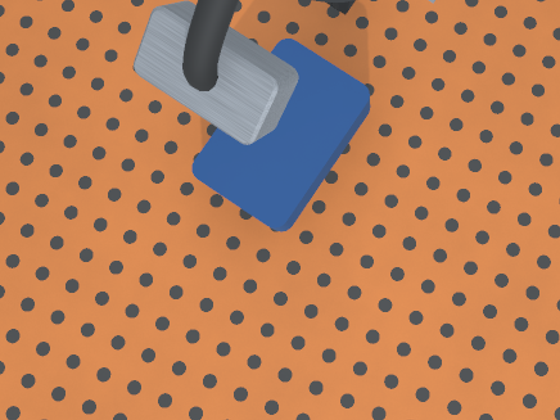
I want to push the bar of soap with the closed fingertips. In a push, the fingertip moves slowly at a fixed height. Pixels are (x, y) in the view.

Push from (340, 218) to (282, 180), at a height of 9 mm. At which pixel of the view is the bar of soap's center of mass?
(284, 136)

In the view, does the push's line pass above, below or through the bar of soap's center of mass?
Below it

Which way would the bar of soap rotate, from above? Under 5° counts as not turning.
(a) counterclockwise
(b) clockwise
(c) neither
b
